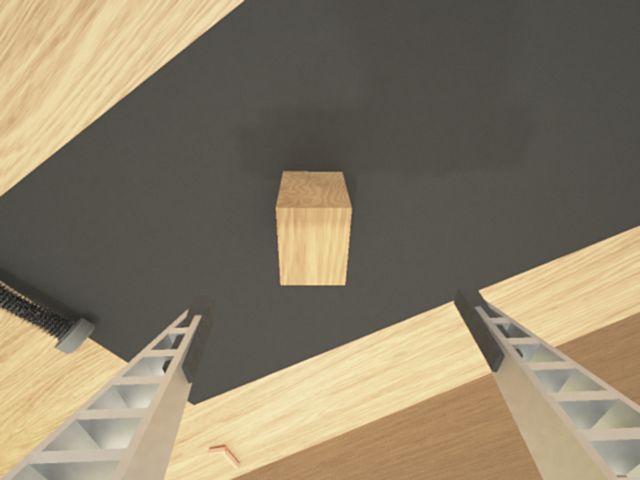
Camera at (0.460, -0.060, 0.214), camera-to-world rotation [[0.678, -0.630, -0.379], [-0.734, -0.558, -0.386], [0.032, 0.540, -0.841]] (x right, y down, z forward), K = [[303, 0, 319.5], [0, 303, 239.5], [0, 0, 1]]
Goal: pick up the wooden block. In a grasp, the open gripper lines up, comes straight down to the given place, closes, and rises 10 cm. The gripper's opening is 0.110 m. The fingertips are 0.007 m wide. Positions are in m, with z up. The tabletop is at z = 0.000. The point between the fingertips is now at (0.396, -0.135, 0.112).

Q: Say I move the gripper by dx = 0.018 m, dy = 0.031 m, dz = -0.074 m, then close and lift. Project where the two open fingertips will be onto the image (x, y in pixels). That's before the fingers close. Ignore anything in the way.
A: (219, 173) and (401, 169)

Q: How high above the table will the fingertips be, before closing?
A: 0.038 m

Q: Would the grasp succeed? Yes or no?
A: No
